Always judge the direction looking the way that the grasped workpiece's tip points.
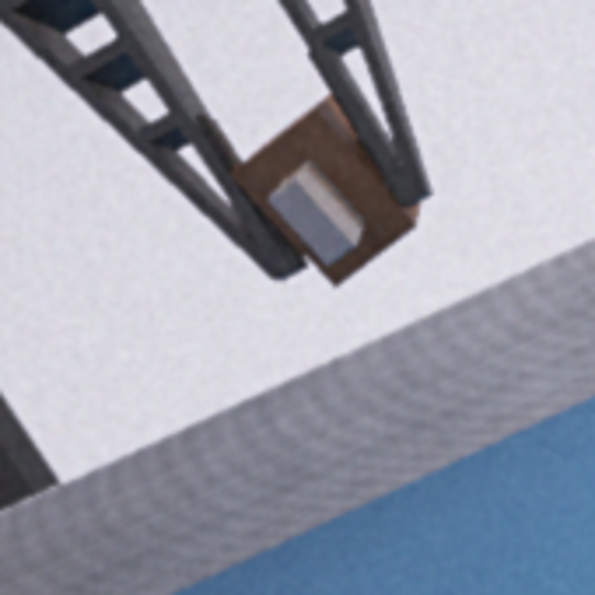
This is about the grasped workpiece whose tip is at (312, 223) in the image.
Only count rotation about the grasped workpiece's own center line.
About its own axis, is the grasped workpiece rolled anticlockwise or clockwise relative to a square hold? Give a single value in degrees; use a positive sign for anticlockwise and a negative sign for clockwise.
-7
